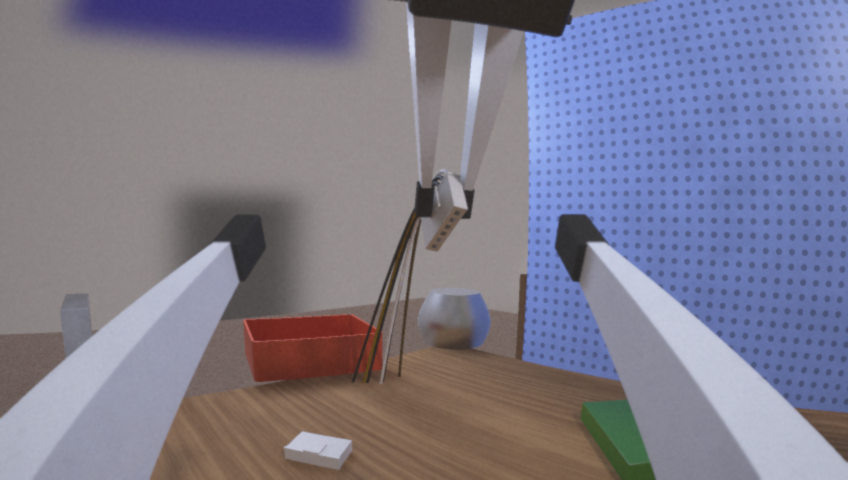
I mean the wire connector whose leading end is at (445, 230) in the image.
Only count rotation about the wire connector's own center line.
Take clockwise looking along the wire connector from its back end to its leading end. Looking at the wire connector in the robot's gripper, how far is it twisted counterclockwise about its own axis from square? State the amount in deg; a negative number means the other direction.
16
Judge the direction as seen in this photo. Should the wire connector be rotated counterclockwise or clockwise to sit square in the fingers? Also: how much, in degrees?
counterclockwise, 16°
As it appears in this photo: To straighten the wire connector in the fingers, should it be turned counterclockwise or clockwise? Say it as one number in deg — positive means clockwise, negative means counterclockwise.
-16
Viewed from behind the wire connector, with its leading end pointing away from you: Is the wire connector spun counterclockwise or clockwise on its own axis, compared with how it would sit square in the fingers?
counterclockwise
